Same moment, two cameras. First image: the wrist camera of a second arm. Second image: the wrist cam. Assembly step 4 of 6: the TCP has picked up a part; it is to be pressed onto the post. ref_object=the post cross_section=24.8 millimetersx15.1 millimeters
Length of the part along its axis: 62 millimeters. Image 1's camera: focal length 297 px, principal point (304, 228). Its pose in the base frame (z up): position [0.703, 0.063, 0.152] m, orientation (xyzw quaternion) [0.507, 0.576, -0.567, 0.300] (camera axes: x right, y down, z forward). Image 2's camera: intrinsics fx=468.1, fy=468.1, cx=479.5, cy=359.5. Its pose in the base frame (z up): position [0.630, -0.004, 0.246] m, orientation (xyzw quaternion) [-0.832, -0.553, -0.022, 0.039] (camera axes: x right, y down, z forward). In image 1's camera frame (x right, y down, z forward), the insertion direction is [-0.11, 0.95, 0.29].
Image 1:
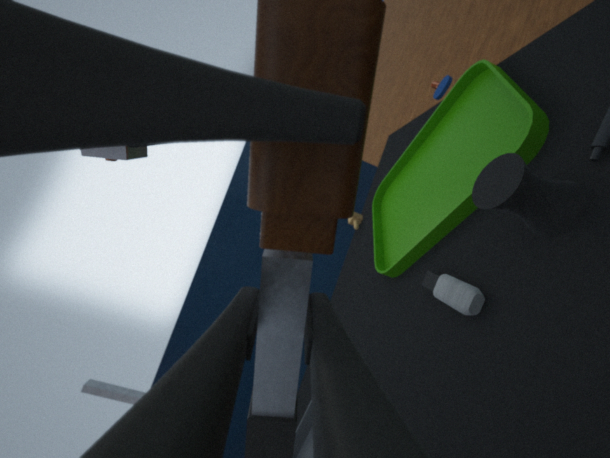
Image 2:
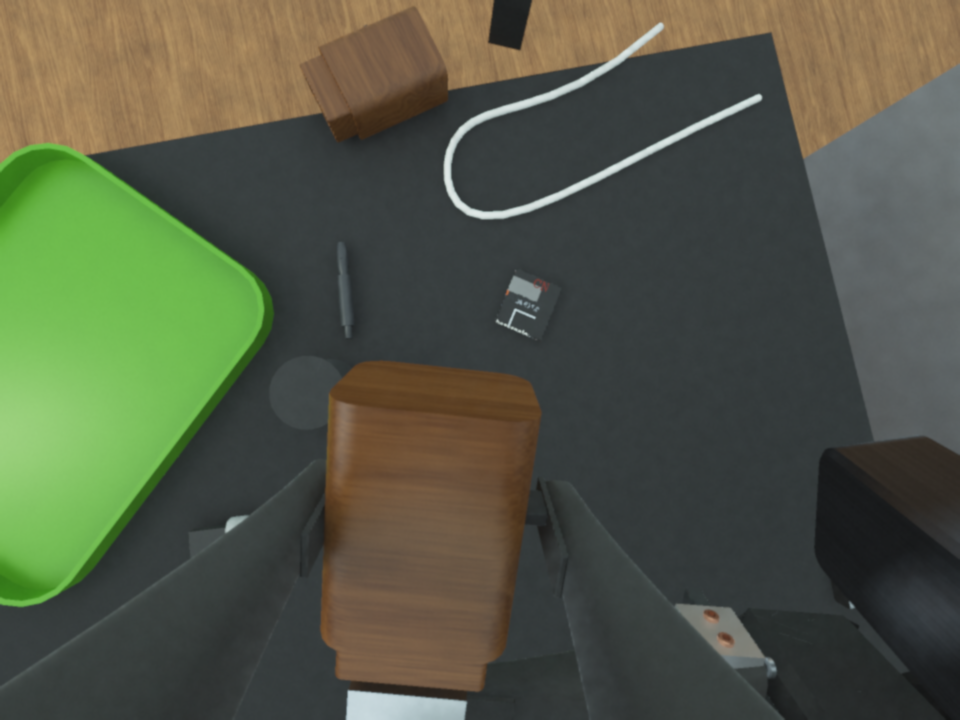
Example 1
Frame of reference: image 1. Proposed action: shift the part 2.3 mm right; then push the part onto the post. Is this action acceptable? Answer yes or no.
No. That move goes the wrong way. Move the part 2.3 mm left. Then push it straight on.
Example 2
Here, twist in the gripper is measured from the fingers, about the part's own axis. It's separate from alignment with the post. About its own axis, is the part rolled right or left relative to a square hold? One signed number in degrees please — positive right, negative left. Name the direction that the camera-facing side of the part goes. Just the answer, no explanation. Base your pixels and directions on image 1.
-1
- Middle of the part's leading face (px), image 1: (296, 234)
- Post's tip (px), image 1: (289, 244)
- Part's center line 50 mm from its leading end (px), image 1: (313, 68)
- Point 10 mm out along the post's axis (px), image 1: (291, 215)
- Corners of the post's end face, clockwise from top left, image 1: (270, 230), (310, 234), (313, 260), (262, 256)
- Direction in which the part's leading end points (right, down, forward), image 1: [-0.11, 0.95, 0.29]
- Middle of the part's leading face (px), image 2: (415, 643)
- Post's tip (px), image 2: (412, 664)
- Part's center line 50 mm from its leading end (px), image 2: (435, 440)
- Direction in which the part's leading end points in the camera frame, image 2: [-0.11, 0.96, 0.24]
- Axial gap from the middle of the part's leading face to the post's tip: 3.5 mm
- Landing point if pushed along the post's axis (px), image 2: (414, 656)
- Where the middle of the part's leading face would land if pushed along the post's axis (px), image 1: (295, 244)
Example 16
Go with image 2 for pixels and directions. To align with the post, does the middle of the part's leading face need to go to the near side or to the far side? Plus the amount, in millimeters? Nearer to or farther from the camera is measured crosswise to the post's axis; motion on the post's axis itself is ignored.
Near side, 2.2 mm
